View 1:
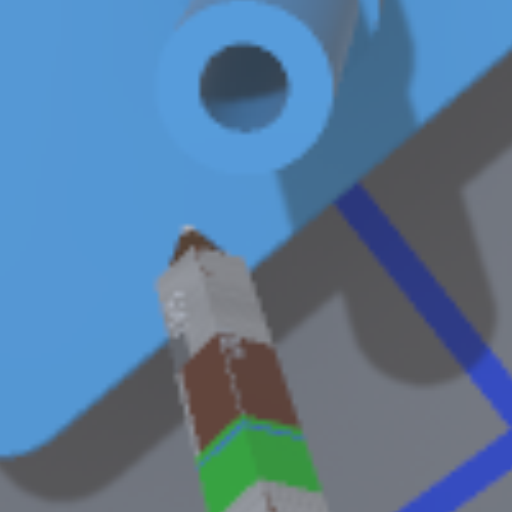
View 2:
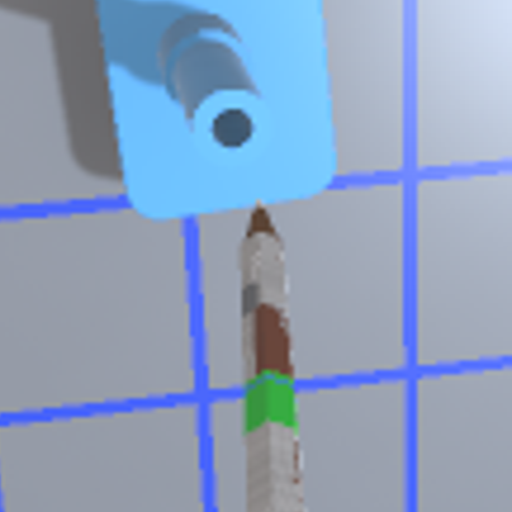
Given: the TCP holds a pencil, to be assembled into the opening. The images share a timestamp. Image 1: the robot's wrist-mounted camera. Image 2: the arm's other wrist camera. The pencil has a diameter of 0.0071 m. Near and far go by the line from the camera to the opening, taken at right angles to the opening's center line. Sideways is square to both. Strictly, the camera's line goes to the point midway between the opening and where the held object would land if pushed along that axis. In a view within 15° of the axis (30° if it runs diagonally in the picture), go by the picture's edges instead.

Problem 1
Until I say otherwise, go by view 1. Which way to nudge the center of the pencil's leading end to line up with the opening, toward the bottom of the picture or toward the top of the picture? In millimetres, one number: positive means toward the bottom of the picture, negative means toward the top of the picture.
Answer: -1

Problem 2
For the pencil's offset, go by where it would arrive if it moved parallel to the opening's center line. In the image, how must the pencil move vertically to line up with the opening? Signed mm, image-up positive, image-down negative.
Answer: +1 mm

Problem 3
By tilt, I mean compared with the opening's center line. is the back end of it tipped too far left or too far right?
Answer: right

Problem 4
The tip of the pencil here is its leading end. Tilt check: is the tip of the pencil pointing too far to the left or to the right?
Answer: left
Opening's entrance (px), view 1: (243, 88)
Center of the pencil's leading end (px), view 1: (187, 229)
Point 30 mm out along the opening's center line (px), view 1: (206, 174)
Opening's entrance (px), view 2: (232, 128)
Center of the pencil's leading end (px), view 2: (259, 199)
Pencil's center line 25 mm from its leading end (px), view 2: (263, 285)
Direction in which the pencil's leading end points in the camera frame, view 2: [-0.04, -0.50, 0.87]
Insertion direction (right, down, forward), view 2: [-0.16, -0.36, 0.92]
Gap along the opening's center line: 41 mm
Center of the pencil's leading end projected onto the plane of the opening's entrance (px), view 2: (227, 123)
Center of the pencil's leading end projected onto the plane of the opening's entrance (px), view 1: (241, 103)

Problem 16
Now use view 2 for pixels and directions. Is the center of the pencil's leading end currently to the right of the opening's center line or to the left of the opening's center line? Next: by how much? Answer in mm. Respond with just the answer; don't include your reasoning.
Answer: Left, 1 mm
